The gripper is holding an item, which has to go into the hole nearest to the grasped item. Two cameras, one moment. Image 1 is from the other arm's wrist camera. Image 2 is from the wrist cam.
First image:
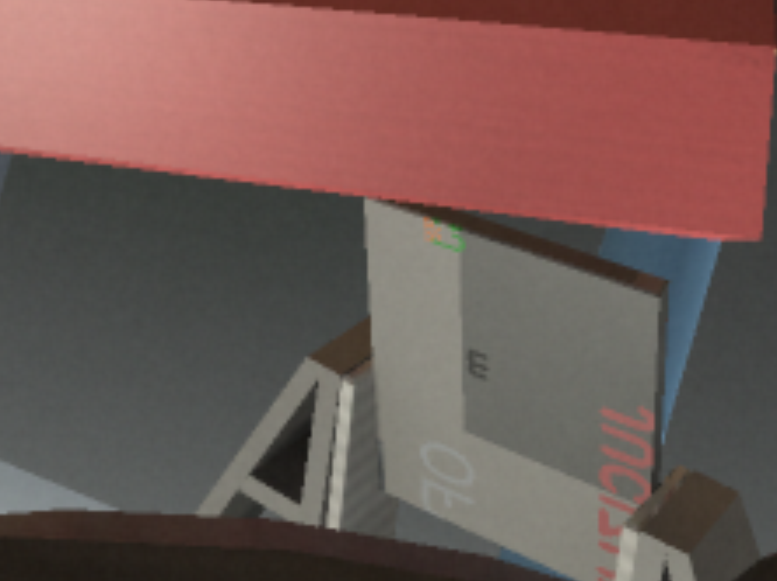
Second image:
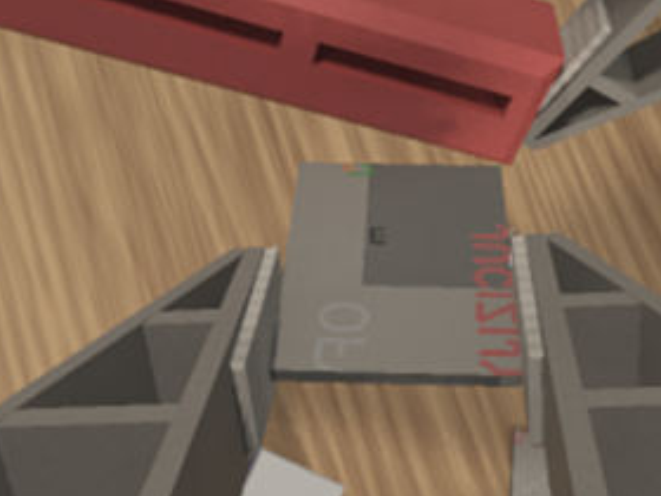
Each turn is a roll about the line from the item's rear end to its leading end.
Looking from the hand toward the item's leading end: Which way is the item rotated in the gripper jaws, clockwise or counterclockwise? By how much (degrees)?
Clockwise, 5°
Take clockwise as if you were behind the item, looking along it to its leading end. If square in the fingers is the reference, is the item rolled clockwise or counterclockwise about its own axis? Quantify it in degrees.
Clockwise, 5°
